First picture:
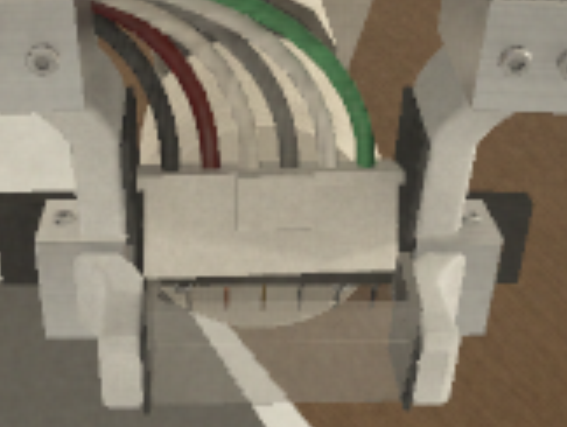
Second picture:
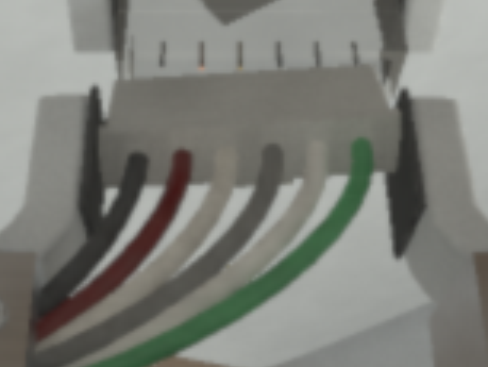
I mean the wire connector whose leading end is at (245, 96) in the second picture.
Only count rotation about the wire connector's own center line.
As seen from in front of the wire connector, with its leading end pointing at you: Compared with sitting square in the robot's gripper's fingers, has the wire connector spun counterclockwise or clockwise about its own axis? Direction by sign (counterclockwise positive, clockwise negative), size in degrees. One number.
-4
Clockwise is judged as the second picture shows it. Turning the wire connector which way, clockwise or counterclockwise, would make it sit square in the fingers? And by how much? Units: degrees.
clockwise, 4°
